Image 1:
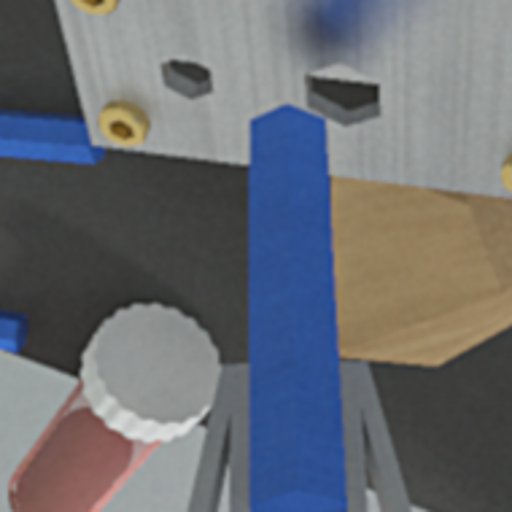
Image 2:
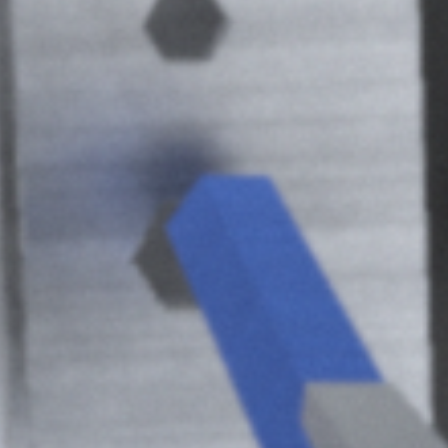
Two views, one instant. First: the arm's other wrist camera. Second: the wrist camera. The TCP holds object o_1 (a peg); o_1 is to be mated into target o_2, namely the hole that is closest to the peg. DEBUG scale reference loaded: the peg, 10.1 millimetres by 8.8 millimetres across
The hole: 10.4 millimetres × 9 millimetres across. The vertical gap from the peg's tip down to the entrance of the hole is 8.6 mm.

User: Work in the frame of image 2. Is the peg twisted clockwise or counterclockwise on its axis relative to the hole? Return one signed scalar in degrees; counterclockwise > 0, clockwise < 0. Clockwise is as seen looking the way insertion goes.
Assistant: -3
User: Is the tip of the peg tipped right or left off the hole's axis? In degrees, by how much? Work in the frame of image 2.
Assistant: left, 1 degree
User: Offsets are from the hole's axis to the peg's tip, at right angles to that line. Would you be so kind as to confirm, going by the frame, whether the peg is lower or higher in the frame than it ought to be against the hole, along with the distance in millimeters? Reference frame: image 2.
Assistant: Higher, 4.6 mm
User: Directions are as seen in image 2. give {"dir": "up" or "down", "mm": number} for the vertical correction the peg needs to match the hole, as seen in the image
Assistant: {"dir": "down", "mm": 4.6}
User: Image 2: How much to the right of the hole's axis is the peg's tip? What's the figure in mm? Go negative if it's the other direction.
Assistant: 0.9
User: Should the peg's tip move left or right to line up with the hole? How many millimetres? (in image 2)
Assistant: left, 0.9 mm
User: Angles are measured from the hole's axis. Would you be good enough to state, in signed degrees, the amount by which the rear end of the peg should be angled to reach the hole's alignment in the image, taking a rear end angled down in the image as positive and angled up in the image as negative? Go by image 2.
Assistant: -14°
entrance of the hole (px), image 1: (342, 96)
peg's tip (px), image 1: (287, 135)
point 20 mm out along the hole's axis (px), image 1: (305, 220)
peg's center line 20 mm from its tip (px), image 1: (291, 268)
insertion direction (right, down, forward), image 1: [0.18, -0.77, 0.61]
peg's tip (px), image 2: (231, 226)
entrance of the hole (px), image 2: (196, 257)
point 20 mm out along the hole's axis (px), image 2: (252, 327)
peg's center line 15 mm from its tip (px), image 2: (281, 327)
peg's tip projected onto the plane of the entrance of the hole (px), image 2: (208, 201)
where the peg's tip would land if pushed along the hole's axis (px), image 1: (304, 85)
